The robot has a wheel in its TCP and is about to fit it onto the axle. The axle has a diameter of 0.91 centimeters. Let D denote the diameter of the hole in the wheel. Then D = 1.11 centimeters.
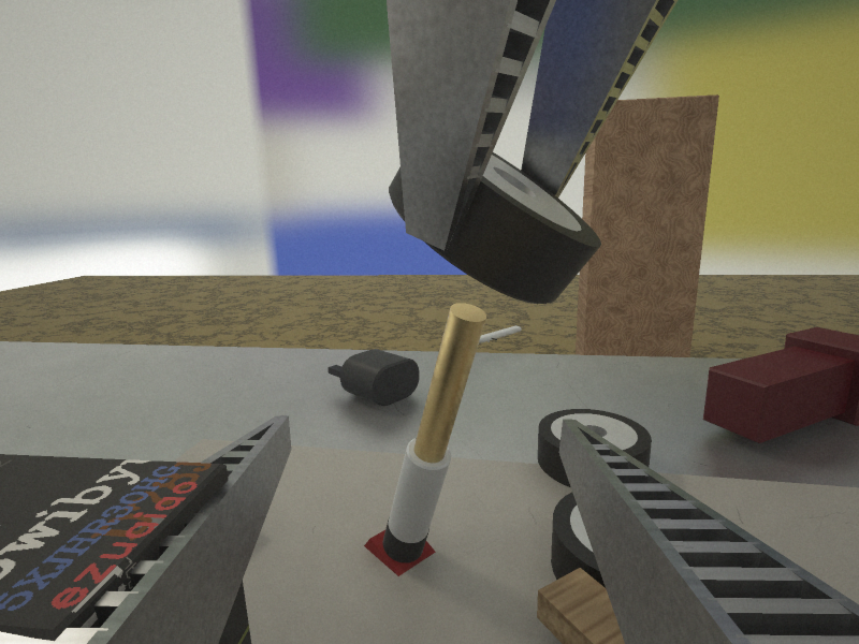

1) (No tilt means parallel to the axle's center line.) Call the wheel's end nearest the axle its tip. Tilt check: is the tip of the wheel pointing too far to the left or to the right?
left
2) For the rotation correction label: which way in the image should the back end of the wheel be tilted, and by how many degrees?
Left, 19°
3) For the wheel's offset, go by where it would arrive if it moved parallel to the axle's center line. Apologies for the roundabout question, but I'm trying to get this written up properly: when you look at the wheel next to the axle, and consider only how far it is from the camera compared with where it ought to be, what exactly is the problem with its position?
It's too far from the camera
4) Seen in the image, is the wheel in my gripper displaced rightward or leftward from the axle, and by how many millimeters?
Leftward, 3.1 mm
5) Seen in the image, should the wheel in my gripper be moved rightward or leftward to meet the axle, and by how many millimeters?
Rightward, 3.1 mm
